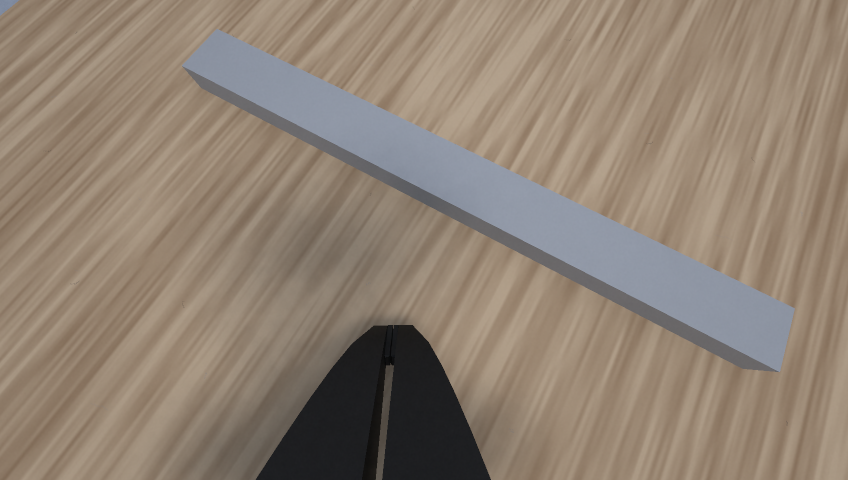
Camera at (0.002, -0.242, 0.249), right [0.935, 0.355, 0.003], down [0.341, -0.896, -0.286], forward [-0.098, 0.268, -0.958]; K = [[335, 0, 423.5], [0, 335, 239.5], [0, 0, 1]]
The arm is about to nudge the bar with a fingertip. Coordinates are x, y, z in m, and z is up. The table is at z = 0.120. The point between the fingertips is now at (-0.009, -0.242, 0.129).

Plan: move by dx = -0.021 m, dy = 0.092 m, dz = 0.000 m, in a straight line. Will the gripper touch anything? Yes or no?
Yes
